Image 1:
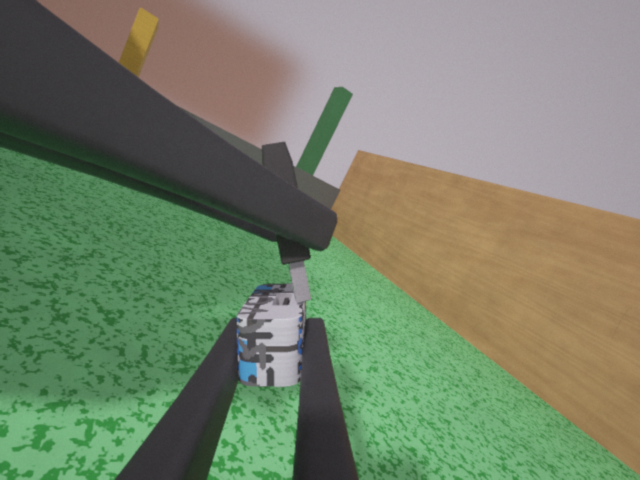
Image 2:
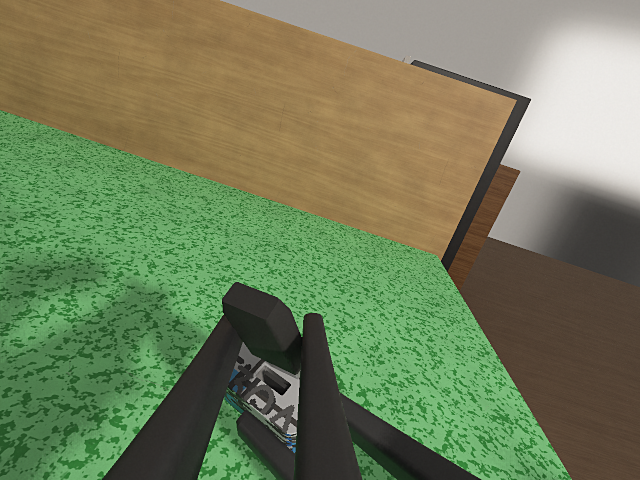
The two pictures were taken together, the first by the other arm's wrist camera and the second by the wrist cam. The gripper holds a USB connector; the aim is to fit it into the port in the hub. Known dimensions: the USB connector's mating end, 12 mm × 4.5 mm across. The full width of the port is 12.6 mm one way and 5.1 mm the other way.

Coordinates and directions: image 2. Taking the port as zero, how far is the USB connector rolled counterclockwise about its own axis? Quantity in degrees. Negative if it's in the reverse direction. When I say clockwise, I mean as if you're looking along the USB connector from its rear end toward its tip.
+8
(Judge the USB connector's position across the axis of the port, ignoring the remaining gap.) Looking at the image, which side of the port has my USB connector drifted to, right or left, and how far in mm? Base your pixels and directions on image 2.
Right, 5 mm
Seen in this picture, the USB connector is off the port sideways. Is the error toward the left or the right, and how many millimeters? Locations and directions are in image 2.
Toward the right, 5 mm
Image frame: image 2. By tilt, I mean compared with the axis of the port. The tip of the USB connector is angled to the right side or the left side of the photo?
It is angled to the right side.
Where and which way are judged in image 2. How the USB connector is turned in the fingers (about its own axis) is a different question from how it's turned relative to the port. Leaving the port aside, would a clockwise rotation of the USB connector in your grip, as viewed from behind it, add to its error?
Yes
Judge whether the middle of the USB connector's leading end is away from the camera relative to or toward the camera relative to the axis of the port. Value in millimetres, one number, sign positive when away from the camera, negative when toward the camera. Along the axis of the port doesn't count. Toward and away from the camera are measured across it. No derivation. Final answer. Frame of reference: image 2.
+3
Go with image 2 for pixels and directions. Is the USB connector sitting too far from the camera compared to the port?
Yes
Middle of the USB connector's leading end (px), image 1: x=302, y=297
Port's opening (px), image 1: x=282, y=299
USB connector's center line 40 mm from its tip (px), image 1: x=277, y=168
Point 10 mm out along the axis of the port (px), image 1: x=282, y=267
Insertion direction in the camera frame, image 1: [0.00, 0.99, 0.11]
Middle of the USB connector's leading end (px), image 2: x=287, y=367
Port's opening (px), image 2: x=273, y=380
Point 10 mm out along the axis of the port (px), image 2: x=270, y=365
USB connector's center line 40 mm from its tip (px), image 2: x=256, y=311
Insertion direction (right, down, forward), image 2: [-0.01, 0.75, 0.66]
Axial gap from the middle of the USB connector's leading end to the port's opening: 1 mm
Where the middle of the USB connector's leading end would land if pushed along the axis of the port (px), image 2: x=287, y=368
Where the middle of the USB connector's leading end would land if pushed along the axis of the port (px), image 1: x=302, y=300
